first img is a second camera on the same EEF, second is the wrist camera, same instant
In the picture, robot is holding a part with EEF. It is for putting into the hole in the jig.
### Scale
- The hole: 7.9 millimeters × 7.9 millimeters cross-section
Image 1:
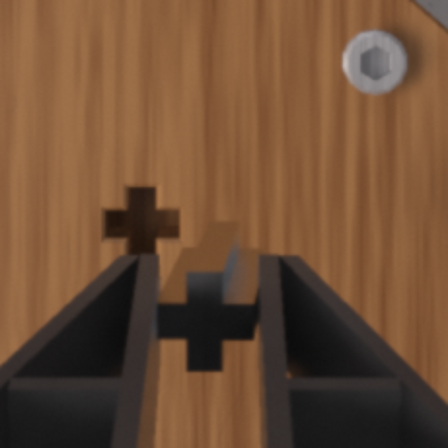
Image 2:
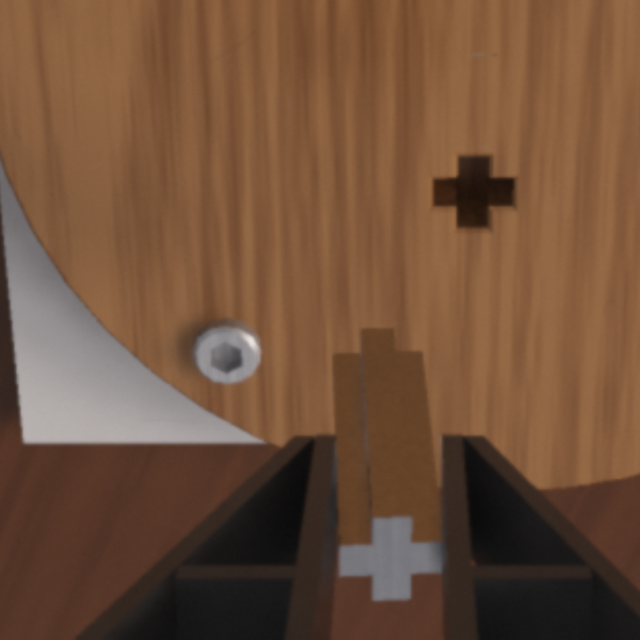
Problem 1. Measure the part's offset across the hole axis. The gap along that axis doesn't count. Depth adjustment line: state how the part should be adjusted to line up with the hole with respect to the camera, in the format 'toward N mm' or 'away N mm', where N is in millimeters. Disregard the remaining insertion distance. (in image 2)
toward 2.0 mm

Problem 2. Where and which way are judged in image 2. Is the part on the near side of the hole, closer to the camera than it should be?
No

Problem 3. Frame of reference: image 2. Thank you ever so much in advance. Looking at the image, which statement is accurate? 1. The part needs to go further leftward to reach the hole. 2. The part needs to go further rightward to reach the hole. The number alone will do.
2

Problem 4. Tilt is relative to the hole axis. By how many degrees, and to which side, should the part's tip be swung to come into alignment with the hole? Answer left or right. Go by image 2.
3.4 degrees, right

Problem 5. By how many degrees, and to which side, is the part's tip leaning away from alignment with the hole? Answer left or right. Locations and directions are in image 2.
3.4 degrees, left

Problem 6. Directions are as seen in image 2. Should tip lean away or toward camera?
away
